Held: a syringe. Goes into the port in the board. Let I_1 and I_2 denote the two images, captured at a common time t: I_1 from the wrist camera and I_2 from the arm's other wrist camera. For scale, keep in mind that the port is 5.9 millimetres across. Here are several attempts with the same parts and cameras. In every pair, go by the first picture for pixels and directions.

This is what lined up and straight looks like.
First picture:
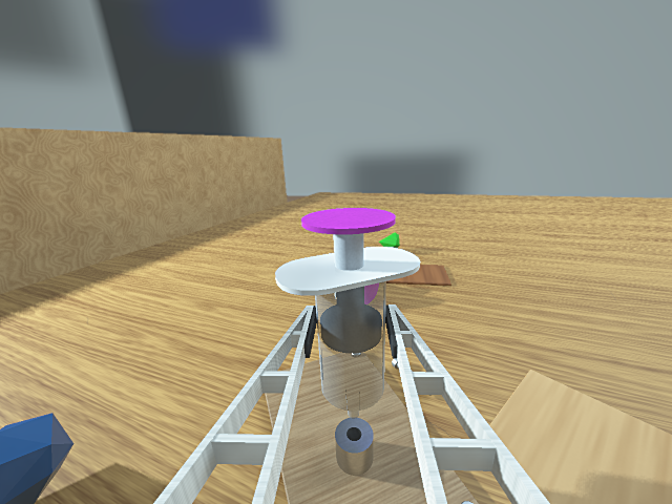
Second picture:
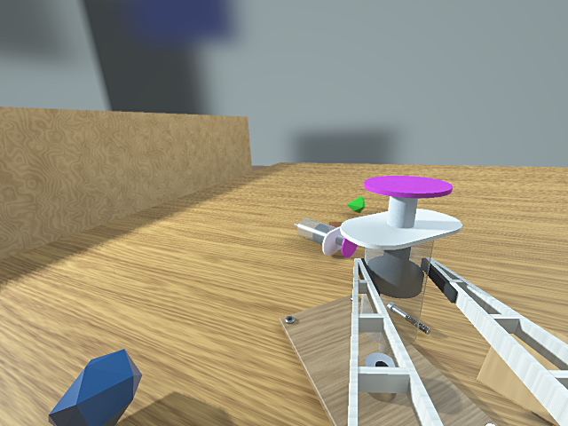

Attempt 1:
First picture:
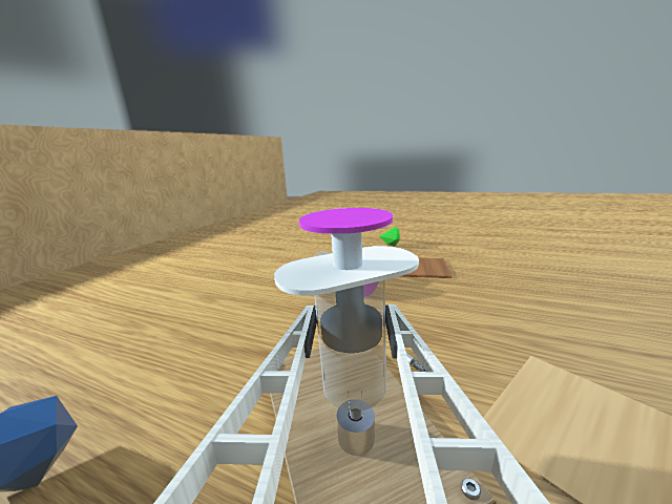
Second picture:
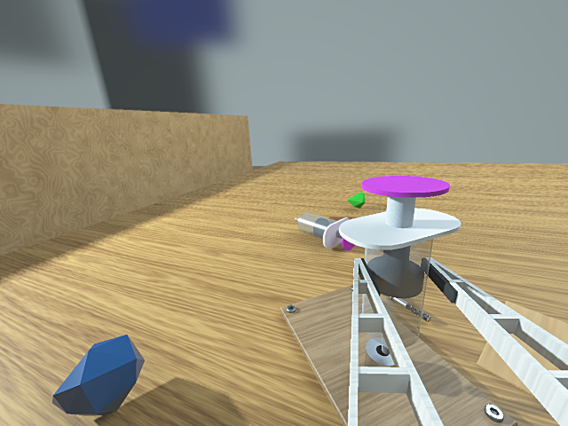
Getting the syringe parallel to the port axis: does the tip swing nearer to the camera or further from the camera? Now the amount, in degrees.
0°
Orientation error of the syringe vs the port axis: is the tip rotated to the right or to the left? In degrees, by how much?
Right, 1°
